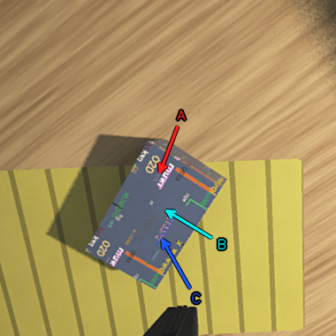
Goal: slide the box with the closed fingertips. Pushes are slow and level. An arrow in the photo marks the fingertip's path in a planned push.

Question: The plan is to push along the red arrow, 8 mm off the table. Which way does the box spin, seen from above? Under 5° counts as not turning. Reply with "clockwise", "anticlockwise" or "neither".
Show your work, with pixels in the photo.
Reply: The push goes from (177, 127) to (160, 171).
In the photo, it goes mostly down.
The center of mass is at (160, 212). Projected to the push's height, it's at (165, 208).
The push's line passes left of the center of mass.
Pushing down, left of the center of mass, turns it counterclockwise.
Answer: anticlockwise
